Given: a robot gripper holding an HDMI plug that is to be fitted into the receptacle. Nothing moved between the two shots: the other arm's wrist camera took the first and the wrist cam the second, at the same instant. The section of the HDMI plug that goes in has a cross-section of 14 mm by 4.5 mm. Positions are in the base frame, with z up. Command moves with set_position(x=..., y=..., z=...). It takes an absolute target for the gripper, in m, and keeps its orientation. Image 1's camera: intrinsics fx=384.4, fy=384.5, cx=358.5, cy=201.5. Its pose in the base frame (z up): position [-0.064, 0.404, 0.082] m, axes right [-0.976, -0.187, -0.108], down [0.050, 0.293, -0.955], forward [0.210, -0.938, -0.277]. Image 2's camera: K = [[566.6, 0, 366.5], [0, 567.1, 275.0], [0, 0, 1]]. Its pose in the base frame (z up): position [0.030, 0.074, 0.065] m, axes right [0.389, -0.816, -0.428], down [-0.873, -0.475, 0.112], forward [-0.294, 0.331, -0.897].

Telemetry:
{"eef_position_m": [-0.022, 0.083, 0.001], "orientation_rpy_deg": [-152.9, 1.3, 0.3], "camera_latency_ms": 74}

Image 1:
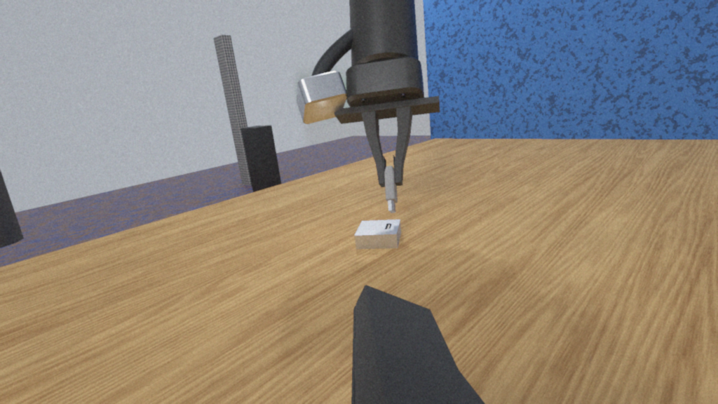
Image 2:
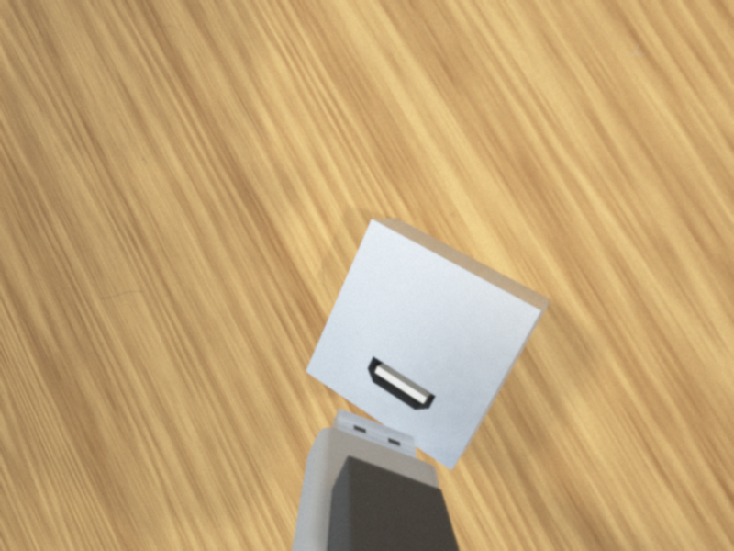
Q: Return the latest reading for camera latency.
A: 74 ms
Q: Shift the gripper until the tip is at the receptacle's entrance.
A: set_position(x=-0.018, y=0.085, z=-0.011)
